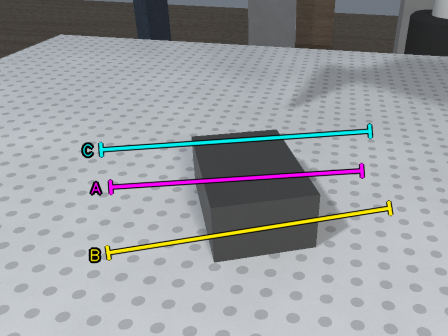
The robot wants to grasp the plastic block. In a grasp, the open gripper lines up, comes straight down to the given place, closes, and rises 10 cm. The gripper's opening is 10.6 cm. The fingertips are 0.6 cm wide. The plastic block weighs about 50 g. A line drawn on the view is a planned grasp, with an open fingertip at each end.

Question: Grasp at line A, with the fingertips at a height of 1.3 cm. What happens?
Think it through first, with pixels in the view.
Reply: Open fingertips: (110, 187) and (361, 170)
Way in: clear.
The fingers overlap it by 1.1 cm from their tips.
Width at the pads: 3.9 cm
Once gripped, the pads press on it about 5° from head-on.
Weight: about 50 g
Center of mass: (249, 187), 0.6 cm horizontally from the middle of where it's gripped
The pads can hold that.
Answer: It's held firmly, and lifts cleanly.
